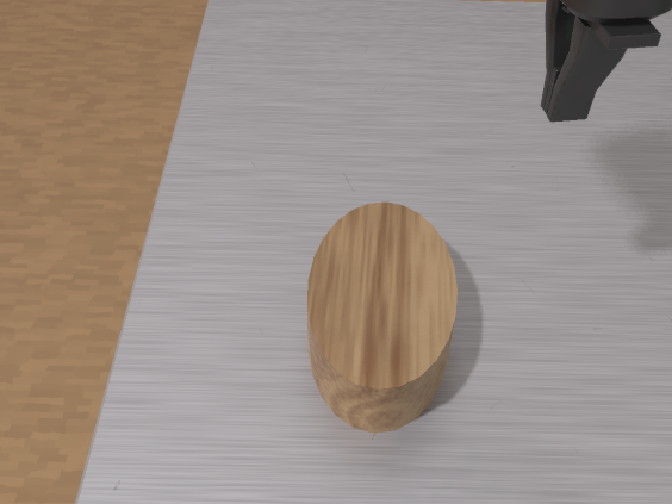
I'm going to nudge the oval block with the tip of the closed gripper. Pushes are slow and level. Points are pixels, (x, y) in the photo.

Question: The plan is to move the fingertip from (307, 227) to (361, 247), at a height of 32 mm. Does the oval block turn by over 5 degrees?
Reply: Yes

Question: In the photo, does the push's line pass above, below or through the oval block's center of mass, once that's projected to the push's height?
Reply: Above it

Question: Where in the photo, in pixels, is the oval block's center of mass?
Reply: (380, 308)
